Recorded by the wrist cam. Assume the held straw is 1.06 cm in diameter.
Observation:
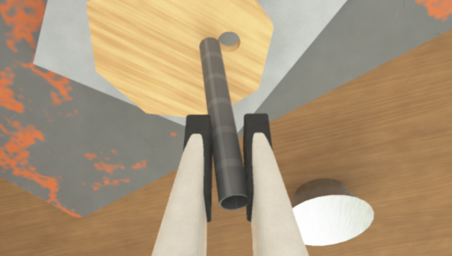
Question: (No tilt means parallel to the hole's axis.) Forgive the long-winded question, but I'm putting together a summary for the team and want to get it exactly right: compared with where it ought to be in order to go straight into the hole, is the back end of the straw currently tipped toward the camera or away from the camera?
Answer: Away

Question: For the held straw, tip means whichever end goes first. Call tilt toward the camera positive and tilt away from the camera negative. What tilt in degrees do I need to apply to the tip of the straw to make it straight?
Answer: -6.0°

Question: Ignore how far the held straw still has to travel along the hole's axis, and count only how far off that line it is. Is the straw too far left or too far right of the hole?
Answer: left

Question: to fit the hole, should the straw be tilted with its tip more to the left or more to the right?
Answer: right
